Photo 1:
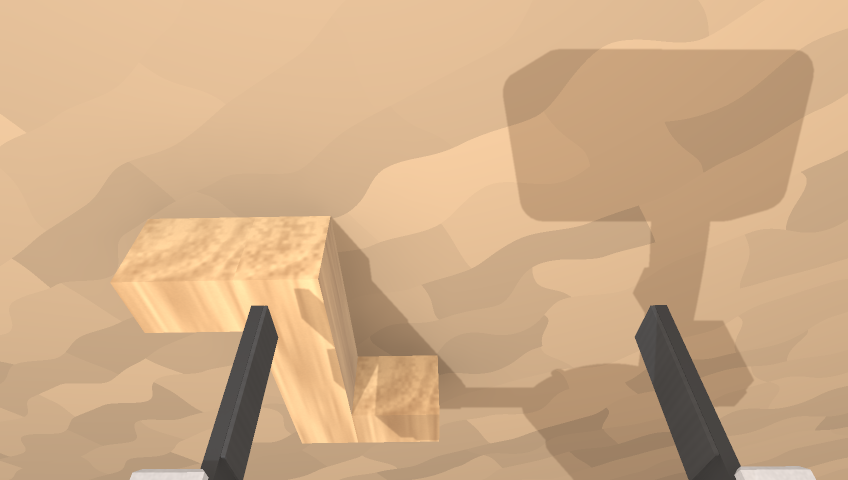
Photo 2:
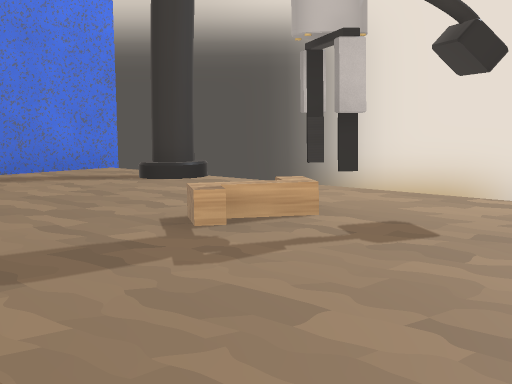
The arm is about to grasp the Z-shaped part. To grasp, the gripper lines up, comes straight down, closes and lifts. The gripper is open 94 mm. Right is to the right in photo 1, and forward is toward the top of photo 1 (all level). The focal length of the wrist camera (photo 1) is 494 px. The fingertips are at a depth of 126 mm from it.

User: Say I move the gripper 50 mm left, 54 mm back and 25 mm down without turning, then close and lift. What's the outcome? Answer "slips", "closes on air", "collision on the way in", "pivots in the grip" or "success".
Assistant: success

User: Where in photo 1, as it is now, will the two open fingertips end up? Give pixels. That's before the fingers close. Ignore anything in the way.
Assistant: (182, 357) and (440, 356)

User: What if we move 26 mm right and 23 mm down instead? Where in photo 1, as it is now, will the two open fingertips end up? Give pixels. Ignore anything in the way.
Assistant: (382, 255) and (706, 255)
